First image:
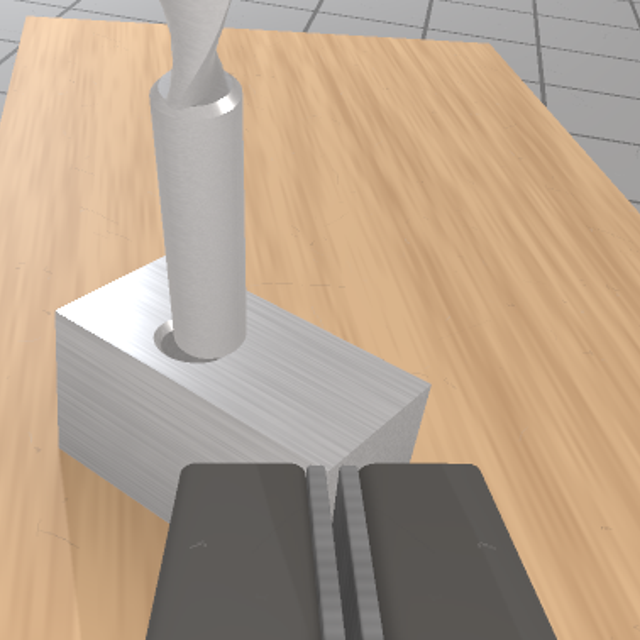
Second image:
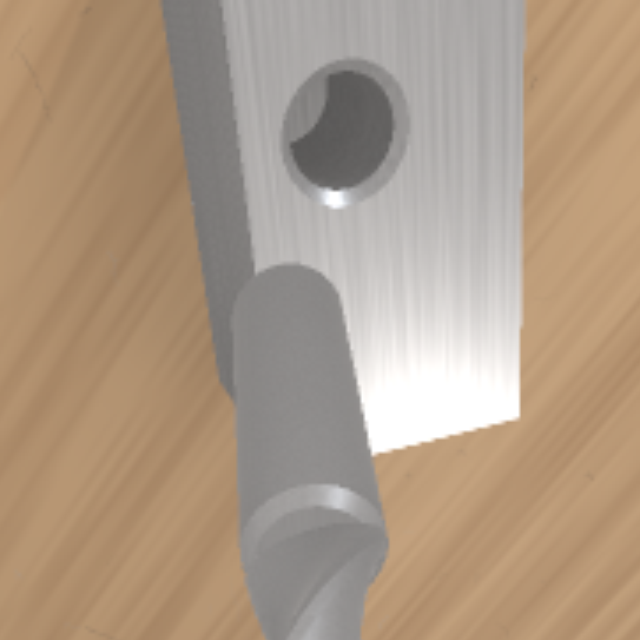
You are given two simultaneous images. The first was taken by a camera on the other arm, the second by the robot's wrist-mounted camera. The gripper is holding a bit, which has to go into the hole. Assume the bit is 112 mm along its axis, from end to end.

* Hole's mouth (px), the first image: (193, 339)
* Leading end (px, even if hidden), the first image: (210, 336)
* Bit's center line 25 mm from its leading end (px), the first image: (203, 228)
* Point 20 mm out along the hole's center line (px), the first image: (200, 252)
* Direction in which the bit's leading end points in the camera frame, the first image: [0.04, 0.63, 0.77]
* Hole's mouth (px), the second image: (345, 134)
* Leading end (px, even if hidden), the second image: (287, 314)
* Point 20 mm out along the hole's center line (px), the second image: (404, 173)
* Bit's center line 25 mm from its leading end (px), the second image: (298, 416)
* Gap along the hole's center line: 14.2 mm
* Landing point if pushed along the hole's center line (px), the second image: (255, 278)
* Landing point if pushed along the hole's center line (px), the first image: (204, 399)

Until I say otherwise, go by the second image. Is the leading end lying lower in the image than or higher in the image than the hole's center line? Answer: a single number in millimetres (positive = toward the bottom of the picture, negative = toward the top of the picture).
16.1

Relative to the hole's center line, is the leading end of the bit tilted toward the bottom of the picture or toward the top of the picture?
Up

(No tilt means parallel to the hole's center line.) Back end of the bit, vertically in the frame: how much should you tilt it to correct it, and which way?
5°, up

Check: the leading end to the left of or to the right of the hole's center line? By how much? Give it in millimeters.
Left, 10.8 mm

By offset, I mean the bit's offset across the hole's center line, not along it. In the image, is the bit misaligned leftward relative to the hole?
Yes

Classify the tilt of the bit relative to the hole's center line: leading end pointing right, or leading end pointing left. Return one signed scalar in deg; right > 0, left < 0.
13

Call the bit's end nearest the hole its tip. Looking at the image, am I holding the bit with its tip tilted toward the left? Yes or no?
No
